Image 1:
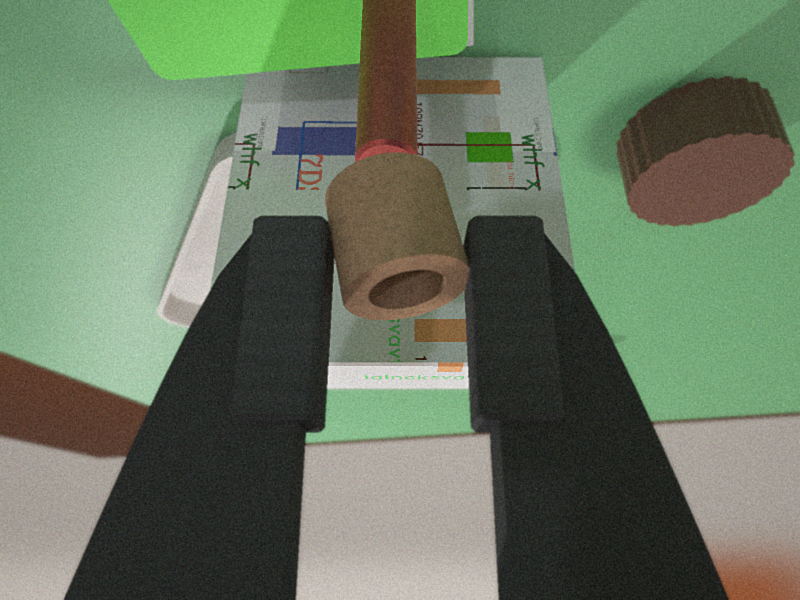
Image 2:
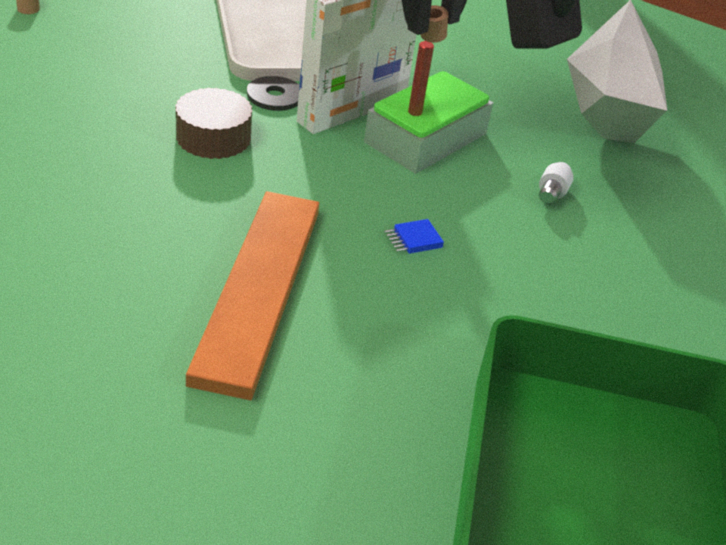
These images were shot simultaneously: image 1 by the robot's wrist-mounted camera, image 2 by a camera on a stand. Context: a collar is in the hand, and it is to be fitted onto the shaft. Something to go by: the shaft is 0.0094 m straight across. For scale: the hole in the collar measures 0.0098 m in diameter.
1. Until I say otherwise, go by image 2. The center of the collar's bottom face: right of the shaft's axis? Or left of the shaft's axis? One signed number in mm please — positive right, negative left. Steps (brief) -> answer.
Leading end at (433, 34), shaft at (426, 44)
Gap along the axis ≈ 8.2 mm
Pushed straight on, it lands at (431, 47)
Its miss has a component of 5.2 px right
Scale that way ≈ 1.65 px/mm
Offset = 5.2 / 1.65 = 3.2 mm
So: 3.2
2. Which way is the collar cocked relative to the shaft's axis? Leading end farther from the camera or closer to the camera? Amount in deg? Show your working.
If it were straight, the collar would be seen about 63° from end-on
It's seen about 54° from end-on
Its back end leans 63 - 54 = 9° closer to the camera, so its leading end points farther from the camera
So: 9° farther
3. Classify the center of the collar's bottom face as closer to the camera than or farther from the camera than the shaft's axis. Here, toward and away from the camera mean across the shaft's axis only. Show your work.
Image 2: leading end at (433, 34), shaft at (426, 44)
Image 1: leading end at (384, 192), shaft at (386, 163)
Let g be the gap along the axis, d the offset away from image 2's camera, and s the offset to the right in image 2
s ≈ 3.1 mm
In image 2 it looks 6.1 mm out along the axis: 0.89 g + 0.46 d = 6.1
In image 1 it looks -0.2 mm across the axis (right is positive): -0.72 d - 0.69 s = -0.2
Solving: g = 8.2 mm, d = -2.7 mm
So: closer
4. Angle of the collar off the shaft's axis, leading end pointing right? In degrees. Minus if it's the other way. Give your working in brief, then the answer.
Leading end at (433, 34)
10 mm back along its center line: (434, 20)
If it were straight, that would be at (436, 19)
The difference has a component of 2.1 px left
At about 1.69 px/mm, that's 2.1 / 1.69 = 1.2 mm
Its back end leans asin(1.2 / 10) = 7° that way, so its leading end points right
So: 7
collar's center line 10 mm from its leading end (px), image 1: (399, 254)
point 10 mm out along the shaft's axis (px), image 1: (385, 220)
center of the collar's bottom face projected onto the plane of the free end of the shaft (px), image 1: (385, 144)
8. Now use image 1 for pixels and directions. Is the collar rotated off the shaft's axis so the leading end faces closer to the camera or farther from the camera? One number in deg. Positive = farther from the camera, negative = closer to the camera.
1
